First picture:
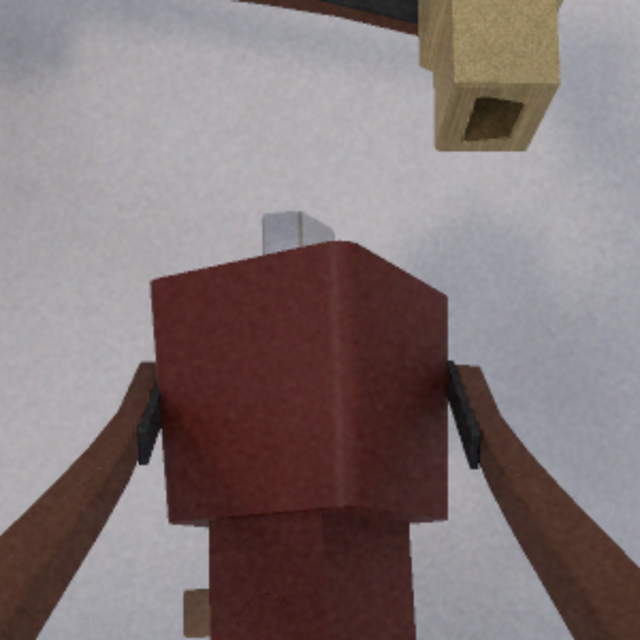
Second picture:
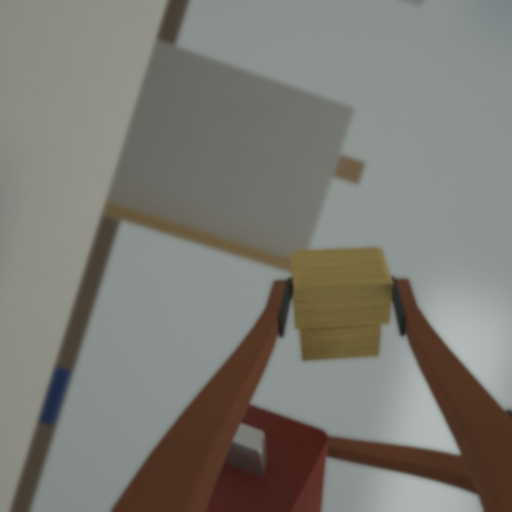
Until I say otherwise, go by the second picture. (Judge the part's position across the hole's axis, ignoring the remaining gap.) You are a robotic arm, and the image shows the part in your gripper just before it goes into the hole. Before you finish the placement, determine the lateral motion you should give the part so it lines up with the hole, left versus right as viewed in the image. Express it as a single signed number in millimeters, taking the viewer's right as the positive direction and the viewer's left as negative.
+22 mm

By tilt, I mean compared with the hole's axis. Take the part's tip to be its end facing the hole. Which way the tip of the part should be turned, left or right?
It should be turned to the right.

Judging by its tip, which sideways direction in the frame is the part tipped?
Left

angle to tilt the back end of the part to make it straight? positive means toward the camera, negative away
+3°

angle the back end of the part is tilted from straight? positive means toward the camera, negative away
-3°

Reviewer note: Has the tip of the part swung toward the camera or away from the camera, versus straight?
The tip has swung 3° toward the camera.

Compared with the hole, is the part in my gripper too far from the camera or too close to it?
It's too close to the camera.

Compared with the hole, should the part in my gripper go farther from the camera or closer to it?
It should go farther from the camera.

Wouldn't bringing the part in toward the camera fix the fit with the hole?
No
